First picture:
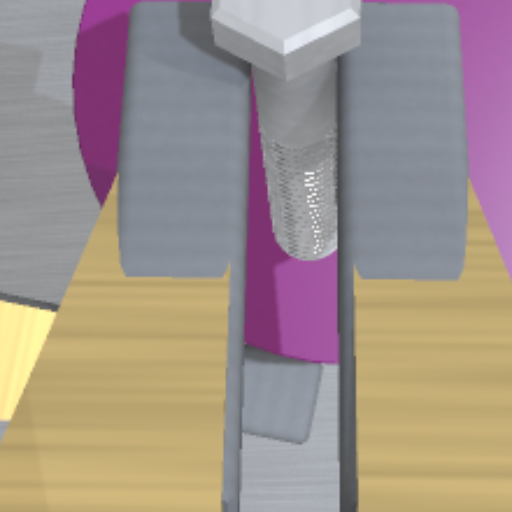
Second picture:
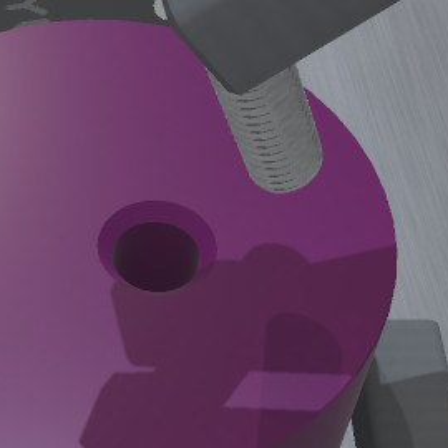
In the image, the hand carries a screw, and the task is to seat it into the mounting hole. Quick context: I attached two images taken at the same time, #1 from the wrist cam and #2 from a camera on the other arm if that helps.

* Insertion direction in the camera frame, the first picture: [0.01, 0.06, 1.00]
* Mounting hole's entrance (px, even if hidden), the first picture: x=320, y=126
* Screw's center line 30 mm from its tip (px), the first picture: x=292, y=46
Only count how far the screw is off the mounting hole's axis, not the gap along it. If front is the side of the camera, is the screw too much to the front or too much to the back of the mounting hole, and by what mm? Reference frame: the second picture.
Too much to the back, 2.5 mm.
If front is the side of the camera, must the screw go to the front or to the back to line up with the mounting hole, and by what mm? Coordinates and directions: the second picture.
To the front, 2.5 mm.
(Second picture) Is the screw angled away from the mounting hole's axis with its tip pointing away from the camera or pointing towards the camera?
Away
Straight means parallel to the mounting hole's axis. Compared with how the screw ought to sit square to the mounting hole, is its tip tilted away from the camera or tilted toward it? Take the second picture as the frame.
Away from the camera
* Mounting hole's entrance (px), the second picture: x=157, y=246
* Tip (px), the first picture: x=309, y=228
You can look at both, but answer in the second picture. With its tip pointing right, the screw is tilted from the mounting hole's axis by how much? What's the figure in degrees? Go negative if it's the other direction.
19
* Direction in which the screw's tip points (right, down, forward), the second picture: [0.32, 0.37, 0.87]
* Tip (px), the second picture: x=286, y=161
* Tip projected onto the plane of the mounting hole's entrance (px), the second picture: x=268, y=240
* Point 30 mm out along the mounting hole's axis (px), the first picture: x=326, y=83
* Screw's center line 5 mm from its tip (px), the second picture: x=272, y=124
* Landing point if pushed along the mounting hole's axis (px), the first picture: x=308, y=234
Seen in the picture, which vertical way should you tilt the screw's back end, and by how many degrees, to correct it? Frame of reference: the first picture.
Down, 21°
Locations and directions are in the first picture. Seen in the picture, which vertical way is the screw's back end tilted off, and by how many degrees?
Up, 21°
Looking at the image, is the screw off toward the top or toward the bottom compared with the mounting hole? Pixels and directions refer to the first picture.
It's off toward the bottom of the image.
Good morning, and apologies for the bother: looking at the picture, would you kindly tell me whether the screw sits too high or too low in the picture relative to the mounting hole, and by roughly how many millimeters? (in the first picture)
Too low, by 9.3 mm
